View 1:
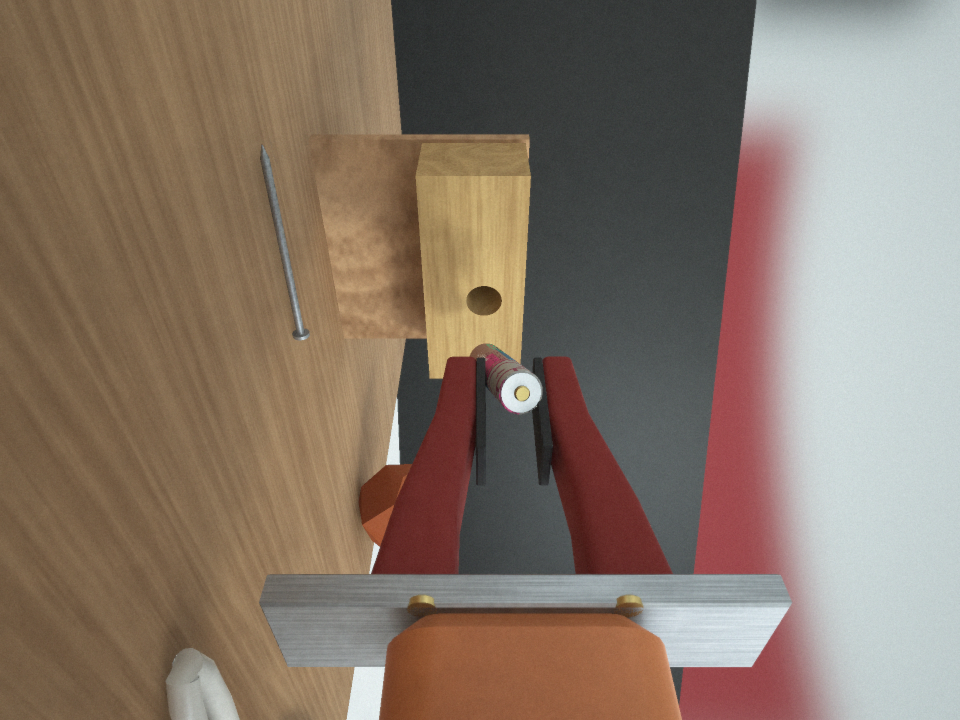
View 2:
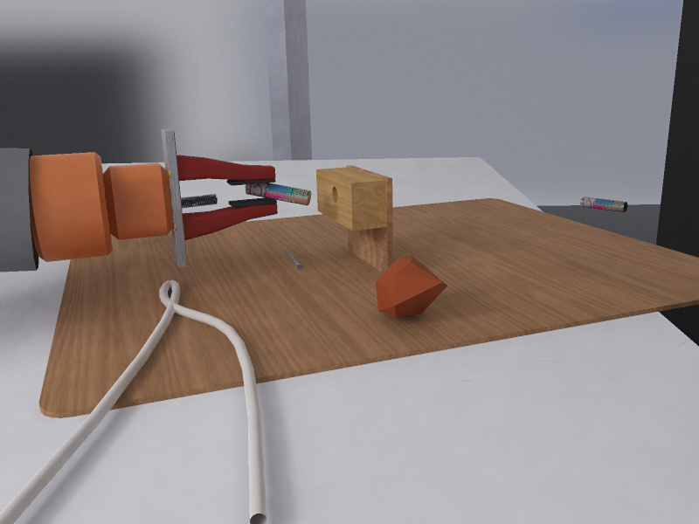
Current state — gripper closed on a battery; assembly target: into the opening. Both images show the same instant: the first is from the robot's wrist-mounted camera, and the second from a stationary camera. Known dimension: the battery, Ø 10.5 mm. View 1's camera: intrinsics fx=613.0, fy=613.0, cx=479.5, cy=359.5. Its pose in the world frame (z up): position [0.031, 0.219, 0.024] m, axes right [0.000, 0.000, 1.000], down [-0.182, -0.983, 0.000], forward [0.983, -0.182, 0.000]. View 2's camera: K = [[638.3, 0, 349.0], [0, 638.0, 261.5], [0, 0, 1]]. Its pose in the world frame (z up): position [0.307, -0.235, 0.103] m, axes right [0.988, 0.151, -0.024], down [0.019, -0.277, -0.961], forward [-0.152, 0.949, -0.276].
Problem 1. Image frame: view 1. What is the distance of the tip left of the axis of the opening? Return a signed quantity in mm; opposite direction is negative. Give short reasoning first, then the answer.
Tip at (485, 360), opening at (483, 301)
Gap along the axis ≈ 20.9 mm
Pushed straight in, it lands at (485, 319)
Its miss has a component of 1.1 px right
Scale that way ≈ 3.09 px/mm
Offset = 1.1 / 3.09 = 0.4 mm
=> -0.4
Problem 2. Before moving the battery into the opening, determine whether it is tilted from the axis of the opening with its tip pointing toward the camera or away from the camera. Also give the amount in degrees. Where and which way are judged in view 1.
Away, 30 degrees
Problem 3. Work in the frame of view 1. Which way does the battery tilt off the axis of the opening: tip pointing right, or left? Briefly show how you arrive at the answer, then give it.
Tip at (485, 360)
30 mm back along its center line: (507, 380)
If it were straight, that would be at (486, 433)
The difference has a component of 21.4 px right
At about 3.86 px/mm, that's 21.4 / 3.86 = 5.5 mm
Its tail end leans asin(5.5 / 30) = 11° that way, so its tip points left
=> Left
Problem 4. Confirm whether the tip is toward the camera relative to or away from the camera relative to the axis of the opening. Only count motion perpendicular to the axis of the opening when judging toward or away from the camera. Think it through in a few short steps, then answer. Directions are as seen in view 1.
View 1: tip at (485, 360), opening at (483, 301)
View 2: tip at (309, 198), opening at (334, 194)
Let g be the gap along the axis, d the offset away from view 1's camera, and s the offset to the right in view 1
s ≈ 0.4 mm
In view 1 it looks 17.8 mm out along the axis: 0.56 g + 0.83 d = 17.8
In view 2 it looks 17.4 mm out along the axis: 0.95 g - 0.32 d - 0.05 s = 17.4
Solving: g = 20.8 mm, d = 7.4 mm
=> Away
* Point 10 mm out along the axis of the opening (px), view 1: (484, 319)
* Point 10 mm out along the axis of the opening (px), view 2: (321, 195)
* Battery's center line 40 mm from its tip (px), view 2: (253, 187)
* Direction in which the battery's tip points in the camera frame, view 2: [0.98, 0.19, -0.11]
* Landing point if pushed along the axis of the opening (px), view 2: (338, 195)
